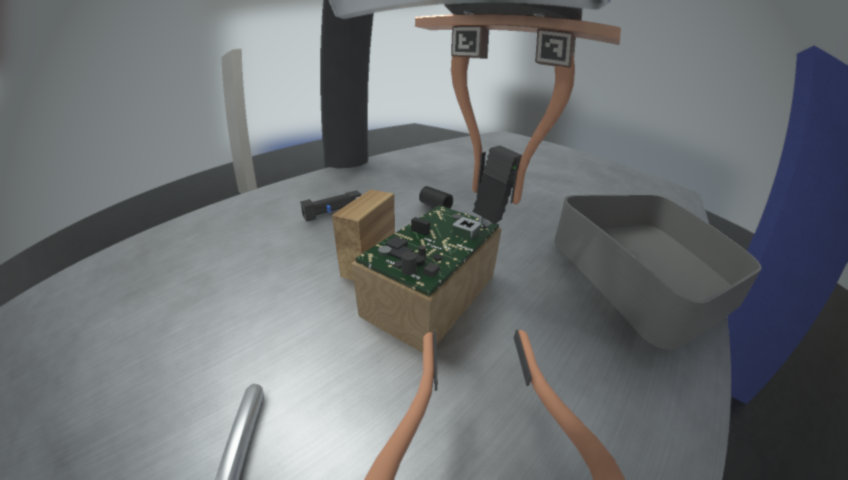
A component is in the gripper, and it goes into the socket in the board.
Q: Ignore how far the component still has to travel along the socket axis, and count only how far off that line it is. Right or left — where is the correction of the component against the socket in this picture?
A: Left
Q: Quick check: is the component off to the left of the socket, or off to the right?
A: It's off to the right.
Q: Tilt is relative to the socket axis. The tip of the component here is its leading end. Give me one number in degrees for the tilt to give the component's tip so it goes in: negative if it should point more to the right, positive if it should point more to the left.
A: -8°
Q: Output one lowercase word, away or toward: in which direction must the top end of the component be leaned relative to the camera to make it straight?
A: away
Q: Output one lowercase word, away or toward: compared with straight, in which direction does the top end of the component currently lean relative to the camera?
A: toward
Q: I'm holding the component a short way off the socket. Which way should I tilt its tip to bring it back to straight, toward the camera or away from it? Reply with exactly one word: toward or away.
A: toward
